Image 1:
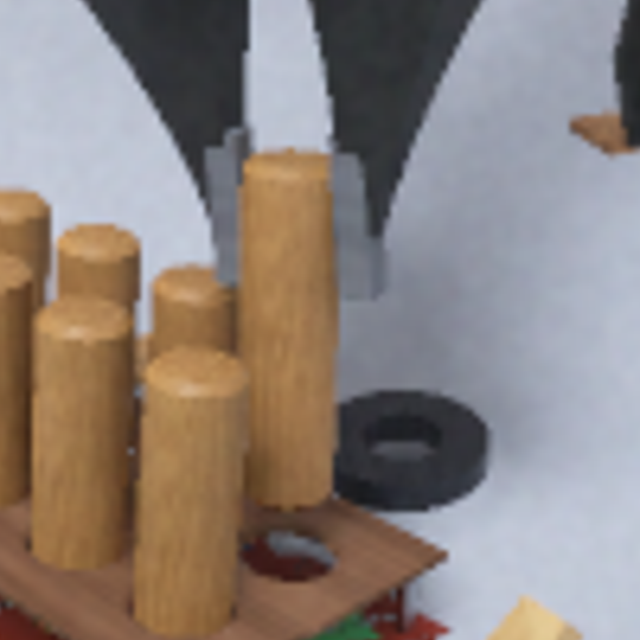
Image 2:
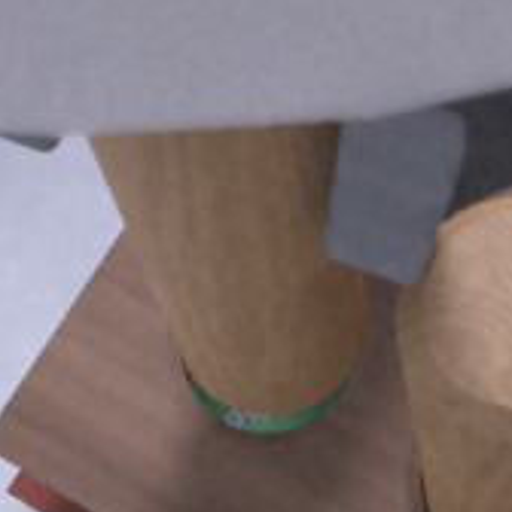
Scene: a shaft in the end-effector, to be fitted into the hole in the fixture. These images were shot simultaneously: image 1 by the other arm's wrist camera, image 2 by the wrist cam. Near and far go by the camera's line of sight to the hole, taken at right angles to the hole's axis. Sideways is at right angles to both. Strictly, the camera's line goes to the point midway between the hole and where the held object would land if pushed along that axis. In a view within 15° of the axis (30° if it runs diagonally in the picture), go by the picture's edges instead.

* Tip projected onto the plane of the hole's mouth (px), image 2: (287, 365)
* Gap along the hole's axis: 0.0124 m
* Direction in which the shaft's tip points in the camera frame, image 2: [0.09, 0.28, 0.96]
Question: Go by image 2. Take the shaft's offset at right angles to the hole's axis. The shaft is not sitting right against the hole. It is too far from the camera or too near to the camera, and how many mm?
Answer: Too near to the camera, by 3.6 mm.
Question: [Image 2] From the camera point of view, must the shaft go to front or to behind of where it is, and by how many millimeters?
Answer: To behind, 3.6 mm
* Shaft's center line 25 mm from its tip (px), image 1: (288, 387)
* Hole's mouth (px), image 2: (268, 341)
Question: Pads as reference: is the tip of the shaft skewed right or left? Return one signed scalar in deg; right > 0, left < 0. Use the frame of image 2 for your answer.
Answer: 5
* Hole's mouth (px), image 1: (288, 552)
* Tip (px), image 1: (286, 494)
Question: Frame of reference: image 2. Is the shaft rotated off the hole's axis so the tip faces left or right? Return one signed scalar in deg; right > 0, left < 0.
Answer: -3
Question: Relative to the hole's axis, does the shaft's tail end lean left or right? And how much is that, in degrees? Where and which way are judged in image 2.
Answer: 3° right
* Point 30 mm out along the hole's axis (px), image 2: (223, 240)
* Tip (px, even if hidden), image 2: (271, 329)
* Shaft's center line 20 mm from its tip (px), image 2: (257, 262)
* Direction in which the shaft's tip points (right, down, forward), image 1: [0.00, 0.94, 0.35]
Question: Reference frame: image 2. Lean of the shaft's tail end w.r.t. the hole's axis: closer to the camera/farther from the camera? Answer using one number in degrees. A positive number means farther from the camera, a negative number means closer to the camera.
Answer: -3
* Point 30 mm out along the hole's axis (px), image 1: (301, 428)
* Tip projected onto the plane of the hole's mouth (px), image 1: (281, 543)
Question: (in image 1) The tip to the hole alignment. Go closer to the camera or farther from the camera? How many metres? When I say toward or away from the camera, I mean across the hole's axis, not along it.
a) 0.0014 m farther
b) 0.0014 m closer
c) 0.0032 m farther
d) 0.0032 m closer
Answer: d
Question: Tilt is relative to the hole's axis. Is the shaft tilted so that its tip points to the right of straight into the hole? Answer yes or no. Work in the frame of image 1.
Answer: yes
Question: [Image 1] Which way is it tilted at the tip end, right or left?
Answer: right
